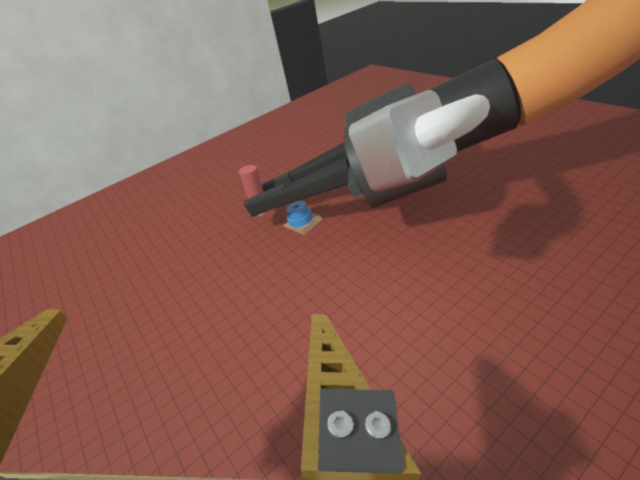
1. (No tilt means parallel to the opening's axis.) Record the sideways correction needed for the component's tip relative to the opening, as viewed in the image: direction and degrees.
Right, 7°

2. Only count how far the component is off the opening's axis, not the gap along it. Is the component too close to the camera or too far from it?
Too far

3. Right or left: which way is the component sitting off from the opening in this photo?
left

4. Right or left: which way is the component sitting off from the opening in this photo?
left

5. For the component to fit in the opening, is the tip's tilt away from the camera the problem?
Yes

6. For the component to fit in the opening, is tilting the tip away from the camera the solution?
No

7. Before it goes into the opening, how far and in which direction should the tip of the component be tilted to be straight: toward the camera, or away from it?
6° toward the camera
